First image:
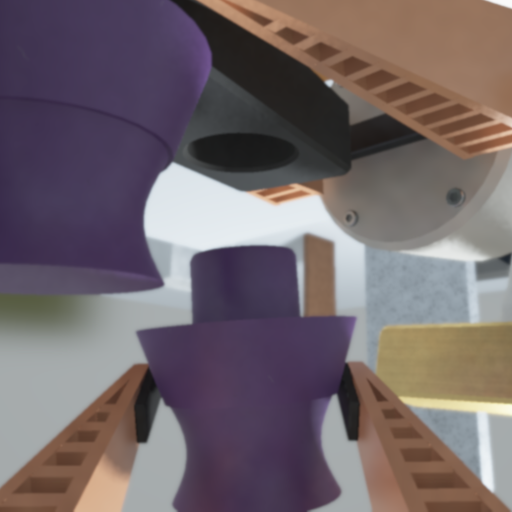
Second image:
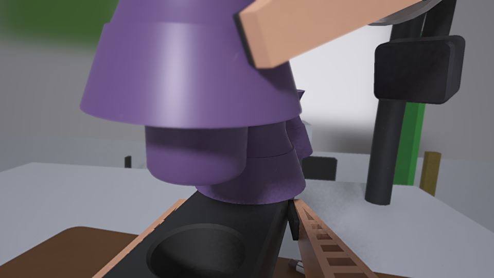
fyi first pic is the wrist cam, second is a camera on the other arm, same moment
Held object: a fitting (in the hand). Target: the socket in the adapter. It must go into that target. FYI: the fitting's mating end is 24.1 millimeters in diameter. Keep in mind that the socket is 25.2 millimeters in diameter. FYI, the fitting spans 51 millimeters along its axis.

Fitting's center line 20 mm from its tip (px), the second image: (197, 84)
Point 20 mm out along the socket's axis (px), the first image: (241, 238)
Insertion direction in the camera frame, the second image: [-0.01, 0.97, 0.24]
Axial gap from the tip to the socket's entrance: 2.37 cm

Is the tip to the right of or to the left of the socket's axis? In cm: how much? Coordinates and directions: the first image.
0.04 cm right

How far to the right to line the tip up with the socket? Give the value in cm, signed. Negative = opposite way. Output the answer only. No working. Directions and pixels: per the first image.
-0.04

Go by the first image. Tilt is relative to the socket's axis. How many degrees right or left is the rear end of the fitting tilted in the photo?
3° right.

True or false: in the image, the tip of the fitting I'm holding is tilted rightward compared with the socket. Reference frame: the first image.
False
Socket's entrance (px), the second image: (199, 249)
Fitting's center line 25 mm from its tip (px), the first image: (249, 367)
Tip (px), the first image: (242, 254)
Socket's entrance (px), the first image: (241, 154)
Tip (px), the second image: (197, 166)

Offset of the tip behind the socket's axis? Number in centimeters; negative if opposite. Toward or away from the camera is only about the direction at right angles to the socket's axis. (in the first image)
0.00
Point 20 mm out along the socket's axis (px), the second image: (197, 179)
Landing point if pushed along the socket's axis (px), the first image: (242, 154)
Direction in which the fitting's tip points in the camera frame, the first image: [-0.07, -0.98, 0.18]
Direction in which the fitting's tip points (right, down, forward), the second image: [-0.05, 0.96, 0.28]
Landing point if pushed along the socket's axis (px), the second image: (200, 249)

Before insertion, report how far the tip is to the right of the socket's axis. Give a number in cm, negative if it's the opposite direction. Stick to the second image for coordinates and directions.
0.02

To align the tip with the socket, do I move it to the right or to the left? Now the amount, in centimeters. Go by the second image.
0.02 cm left
